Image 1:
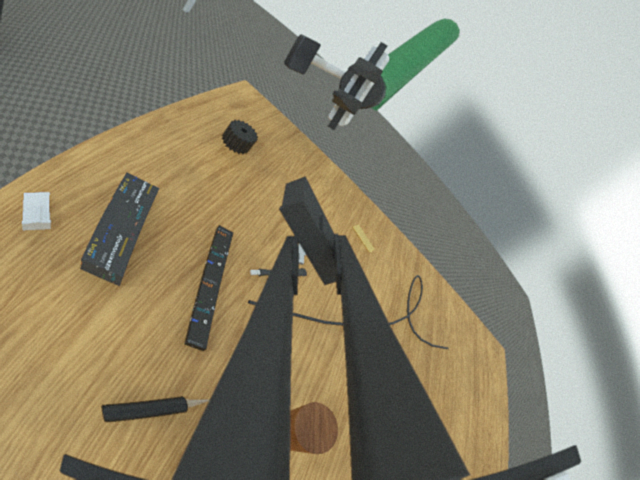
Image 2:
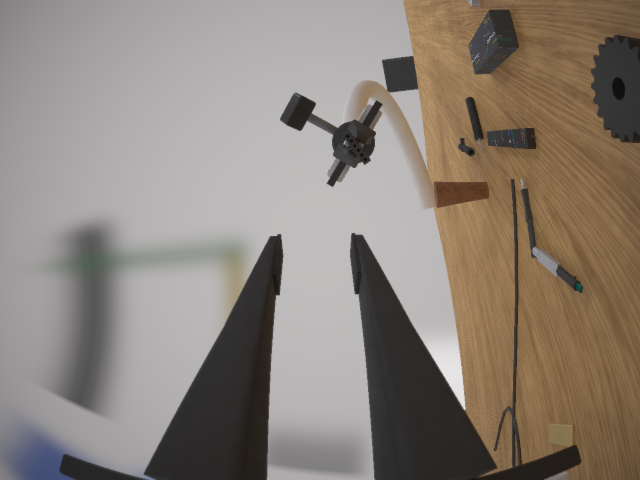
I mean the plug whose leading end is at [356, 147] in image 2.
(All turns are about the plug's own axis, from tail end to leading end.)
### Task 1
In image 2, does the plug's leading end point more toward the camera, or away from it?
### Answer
toward
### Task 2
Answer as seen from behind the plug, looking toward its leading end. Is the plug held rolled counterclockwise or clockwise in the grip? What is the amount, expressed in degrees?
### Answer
23 degrees counterclockwise
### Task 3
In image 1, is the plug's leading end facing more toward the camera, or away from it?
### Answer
away
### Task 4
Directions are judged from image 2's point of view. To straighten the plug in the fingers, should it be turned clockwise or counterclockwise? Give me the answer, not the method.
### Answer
counterclockwise
